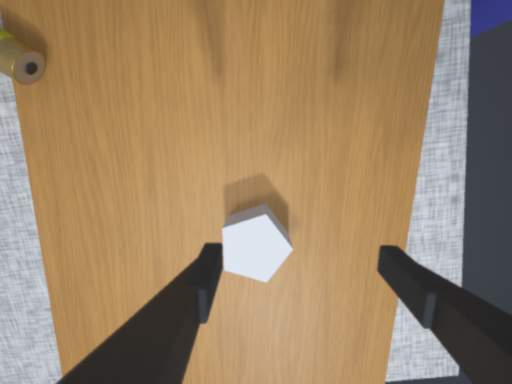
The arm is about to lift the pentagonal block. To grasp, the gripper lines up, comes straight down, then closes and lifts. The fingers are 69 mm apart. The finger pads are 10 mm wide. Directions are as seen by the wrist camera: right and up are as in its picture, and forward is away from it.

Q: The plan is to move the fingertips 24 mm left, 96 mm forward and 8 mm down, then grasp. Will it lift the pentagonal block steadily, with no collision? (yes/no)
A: yes

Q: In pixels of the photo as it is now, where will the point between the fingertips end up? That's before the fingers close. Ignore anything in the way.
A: [251, 237]

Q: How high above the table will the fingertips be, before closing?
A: 9 mm
